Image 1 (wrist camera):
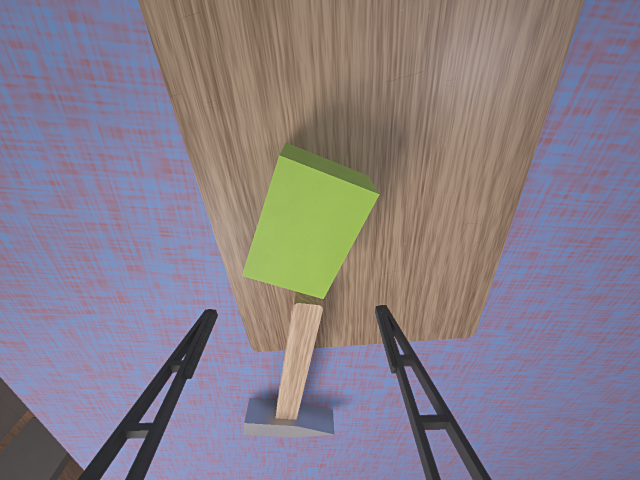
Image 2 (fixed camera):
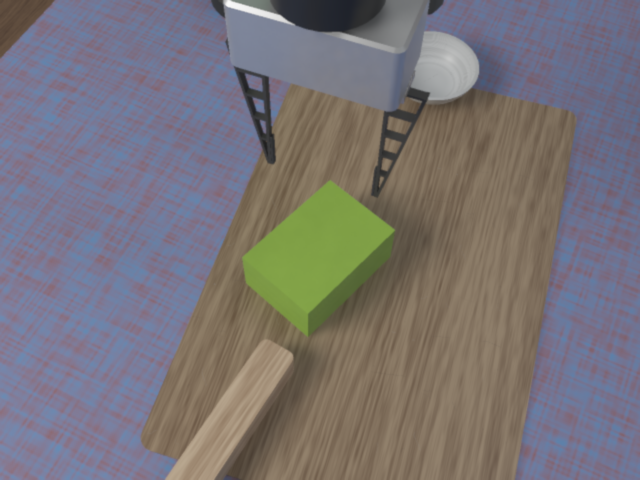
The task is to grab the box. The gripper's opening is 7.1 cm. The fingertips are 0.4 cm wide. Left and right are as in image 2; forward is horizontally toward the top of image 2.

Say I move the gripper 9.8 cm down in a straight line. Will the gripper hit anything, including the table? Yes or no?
Yes
